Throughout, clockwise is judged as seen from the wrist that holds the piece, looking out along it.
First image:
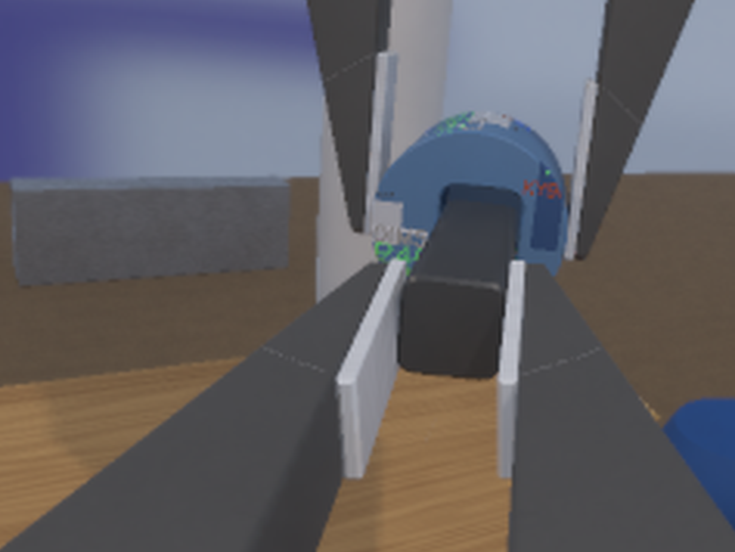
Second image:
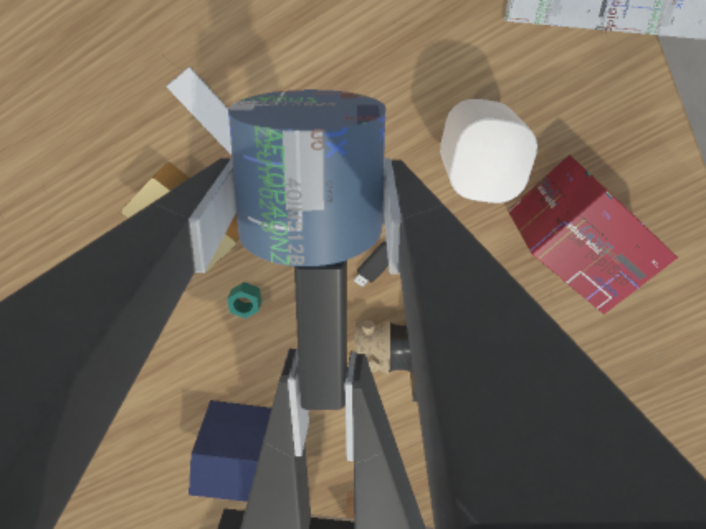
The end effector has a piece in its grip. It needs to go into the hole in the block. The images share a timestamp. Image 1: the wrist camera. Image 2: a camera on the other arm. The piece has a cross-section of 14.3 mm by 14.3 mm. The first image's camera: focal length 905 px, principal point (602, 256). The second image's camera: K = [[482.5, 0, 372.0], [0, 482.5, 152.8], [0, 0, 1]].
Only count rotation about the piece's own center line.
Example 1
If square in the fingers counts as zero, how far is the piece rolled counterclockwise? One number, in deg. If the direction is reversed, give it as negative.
-6

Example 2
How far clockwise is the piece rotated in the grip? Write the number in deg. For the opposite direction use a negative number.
6
